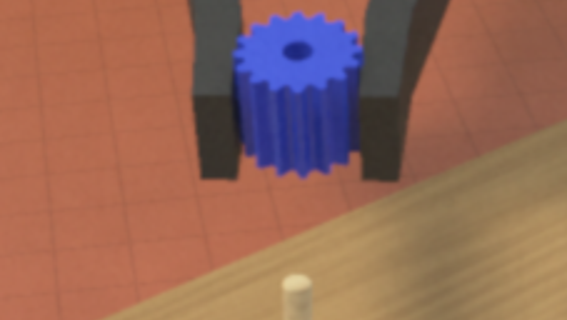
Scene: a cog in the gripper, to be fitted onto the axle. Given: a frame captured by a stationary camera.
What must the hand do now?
Swing the cog's top 11° away from the camera, pivoting on its bottom. Move the cog 2.2 mm left and 13.5 mm towards the camera. Then push it straight on.
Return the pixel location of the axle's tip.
(296, 281)
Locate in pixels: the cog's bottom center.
(302, 137)
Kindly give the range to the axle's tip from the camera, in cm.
43.2 cm
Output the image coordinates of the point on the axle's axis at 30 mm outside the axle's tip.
(293, 161)
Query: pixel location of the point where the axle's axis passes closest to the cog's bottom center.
(293, 169)
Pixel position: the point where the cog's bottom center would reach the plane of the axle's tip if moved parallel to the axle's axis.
(305, 247)
